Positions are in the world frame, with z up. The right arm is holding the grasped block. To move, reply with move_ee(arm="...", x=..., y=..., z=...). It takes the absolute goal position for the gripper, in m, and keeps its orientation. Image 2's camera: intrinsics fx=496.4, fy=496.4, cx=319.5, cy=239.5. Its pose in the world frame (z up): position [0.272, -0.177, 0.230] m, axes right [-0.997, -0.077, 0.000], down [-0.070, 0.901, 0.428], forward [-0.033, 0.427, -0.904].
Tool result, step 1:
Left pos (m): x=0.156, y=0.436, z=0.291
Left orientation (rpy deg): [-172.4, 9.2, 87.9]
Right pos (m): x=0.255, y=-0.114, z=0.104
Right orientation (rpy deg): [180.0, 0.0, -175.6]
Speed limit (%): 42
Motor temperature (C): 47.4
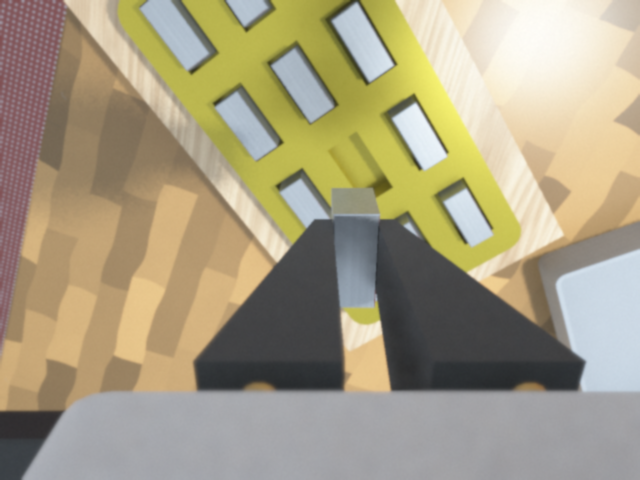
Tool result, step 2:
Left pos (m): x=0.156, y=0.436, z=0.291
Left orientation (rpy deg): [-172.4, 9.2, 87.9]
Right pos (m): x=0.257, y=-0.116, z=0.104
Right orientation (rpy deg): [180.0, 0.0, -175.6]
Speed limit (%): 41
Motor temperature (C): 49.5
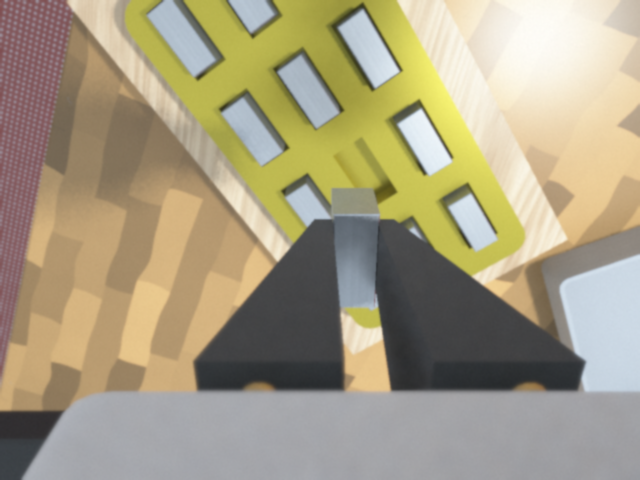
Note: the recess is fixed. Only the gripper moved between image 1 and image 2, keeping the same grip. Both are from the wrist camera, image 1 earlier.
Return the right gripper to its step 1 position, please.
move_ee(arm="right", x=0.255, y=-0.114, z=0.104)
